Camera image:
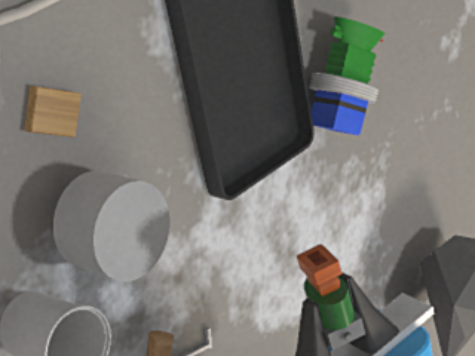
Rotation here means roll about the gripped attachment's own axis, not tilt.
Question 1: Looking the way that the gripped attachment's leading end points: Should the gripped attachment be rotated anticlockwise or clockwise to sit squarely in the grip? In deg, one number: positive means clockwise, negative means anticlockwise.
18
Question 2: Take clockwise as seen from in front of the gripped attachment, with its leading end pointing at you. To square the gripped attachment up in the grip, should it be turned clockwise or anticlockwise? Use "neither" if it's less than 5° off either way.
Anticlockwise
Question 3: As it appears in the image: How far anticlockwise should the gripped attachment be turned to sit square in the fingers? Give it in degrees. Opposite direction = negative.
18
